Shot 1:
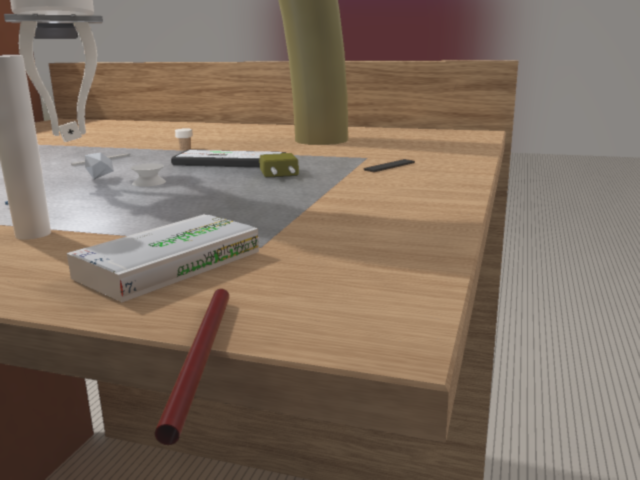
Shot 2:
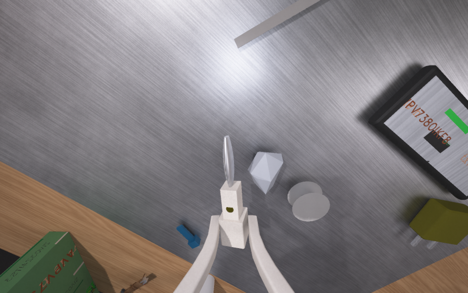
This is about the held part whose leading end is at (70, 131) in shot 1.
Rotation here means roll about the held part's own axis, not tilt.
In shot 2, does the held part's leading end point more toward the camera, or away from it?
away
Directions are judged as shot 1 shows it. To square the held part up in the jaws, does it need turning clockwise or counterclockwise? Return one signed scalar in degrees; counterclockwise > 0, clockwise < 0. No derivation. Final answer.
-15
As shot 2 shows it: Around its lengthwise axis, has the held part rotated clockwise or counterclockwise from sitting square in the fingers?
clockwise
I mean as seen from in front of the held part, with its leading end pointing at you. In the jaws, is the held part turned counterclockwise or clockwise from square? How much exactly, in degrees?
counterclockwise, 15 deg
